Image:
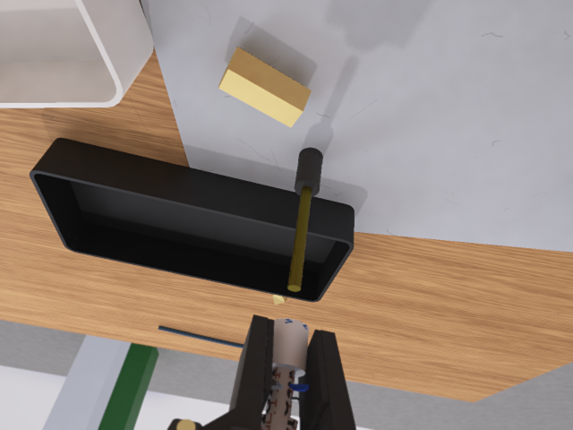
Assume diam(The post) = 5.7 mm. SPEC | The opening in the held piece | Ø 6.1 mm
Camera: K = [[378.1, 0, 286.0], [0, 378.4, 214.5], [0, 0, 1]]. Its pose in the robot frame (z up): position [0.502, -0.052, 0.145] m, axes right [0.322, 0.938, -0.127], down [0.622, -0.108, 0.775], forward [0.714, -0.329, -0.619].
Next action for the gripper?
It's lined up and straight, so push it straight on.
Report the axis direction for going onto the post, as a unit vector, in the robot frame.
[0.00, 0.00, -1.00]
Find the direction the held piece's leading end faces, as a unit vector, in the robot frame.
[0.00, 0.00, -1.00]
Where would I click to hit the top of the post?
(294, 288)
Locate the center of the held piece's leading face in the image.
(289, 326)
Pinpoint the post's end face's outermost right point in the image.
(300, 289)
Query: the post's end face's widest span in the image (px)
13 px
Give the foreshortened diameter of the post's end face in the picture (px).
6 px
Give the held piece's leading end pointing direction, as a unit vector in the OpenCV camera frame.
[0.13, -0.78, 0.62]
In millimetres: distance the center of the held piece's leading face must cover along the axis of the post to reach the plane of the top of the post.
17.4 mm
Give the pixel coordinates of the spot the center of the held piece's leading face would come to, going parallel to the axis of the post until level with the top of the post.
(294, 288)
